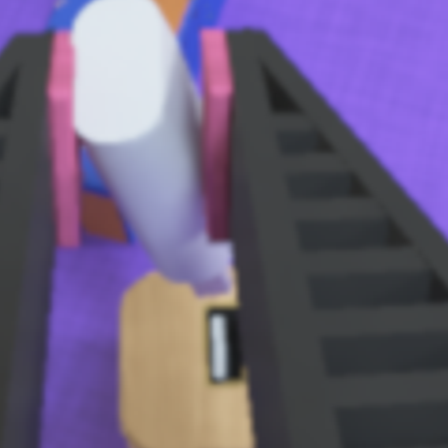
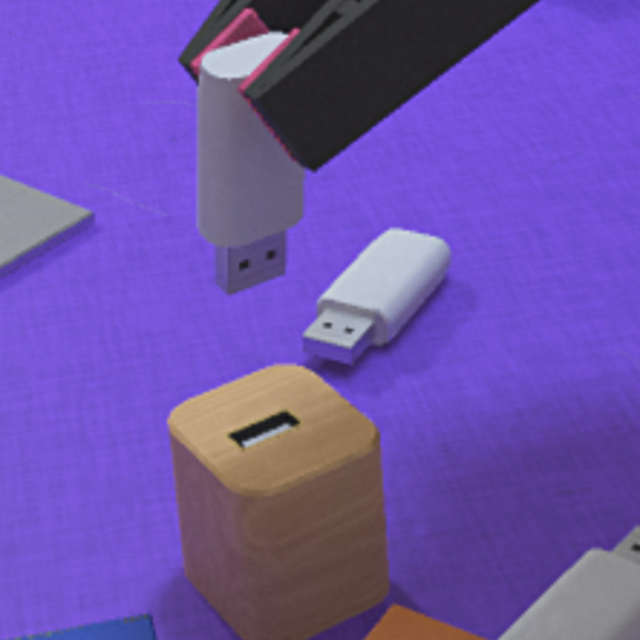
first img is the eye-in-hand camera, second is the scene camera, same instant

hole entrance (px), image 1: (224, 344)
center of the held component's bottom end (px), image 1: (212, 254)
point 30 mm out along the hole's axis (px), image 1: (214, 260)
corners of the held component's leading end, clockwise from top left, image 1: (193, 215), (227, 211), (231, 295), (196, 299)
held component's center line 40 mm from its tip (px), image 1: (131, 94)
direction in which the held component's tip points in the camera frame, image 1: [0.27, 0.60, 0.75]
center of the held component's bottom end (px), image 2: (250, 279)
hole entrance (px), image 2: (264, 429)
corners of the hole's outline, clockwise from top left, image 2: (226, 434), (286, 409), (301, 423), (241, 449)
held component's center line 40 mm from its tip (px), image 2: (252, 84)
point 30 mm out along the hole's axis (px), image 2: (251, 284)
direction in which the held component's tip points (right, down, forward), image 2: [0.01, 0.88, 0.48]
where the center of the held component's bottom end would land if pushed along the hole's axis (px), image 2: (263, 430)
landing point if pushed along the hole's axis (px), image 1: (223, 343)
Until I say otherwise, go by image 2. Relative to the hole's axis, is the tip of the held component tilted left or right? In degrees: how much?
left, 4.6°
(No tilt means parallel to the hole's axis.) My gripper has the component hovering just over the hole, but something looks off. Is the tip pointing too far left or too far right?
Too far left.
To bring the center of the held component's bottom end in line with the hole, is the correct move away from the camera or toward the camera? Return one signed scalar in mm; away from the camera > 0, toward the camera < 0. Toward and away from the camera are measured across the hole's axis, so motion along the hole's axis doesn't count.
0.3
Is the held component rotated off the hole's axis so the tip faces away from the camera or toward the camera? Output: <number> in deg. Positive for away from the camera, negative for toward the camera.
7.6
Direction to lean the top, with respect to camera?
Away from the camera.
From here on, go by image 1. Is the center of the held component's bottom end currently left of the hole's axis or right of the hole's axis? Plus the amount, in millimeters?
left, 0.2 mm
